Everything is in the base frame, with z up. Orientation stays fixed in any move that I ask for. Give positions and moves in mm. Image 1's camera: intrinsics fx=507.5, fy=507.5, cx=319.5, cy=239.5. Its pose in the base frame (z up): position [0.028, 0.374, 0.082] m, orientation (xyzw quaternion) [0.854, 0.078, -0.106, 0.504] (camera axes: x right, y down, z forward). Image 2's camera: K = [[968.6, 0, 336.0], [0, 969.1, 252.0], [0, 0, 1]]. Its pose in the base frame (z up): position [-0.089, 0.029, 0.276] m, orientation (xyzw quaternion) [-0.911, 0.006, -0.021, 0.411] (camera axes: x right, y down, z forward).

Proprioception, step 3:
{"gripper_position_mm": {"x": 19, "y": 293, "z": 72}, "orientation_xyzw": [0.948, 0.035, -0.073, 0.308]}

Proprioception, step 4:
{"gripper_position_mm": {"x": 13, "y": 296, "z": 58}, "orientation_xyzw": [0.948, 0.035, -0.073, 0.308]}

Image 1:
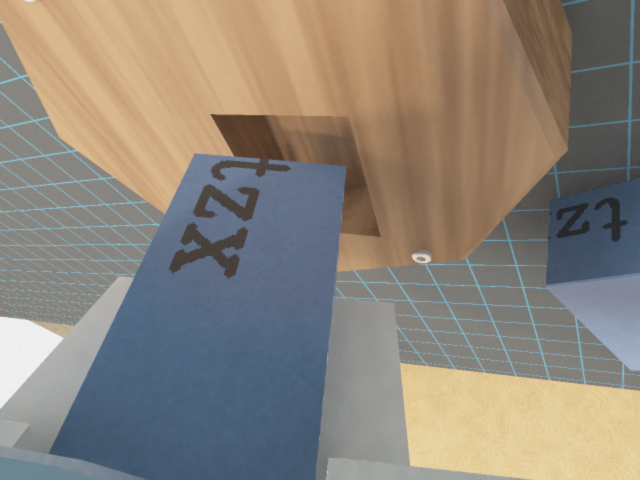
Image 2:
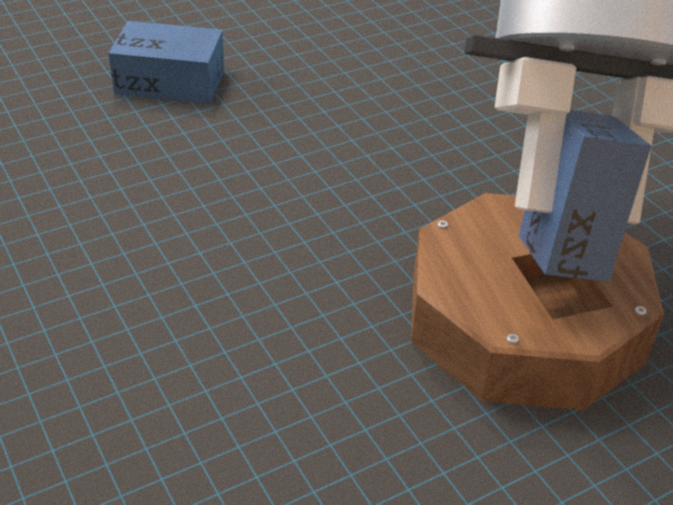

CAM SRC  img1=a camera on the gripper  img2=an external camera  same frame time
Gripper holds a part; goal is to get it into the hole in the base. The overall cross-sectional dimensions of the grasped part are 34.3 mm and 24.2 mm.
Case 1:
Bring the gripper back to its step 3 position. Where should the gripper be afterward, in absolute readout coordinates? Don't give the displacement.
{"x": 19, "y": 293, "z": 72}
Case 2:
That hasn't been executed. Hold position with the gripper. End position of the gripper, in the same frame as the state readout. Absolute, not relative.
{"x": 13, "y": 296, "z": 58}
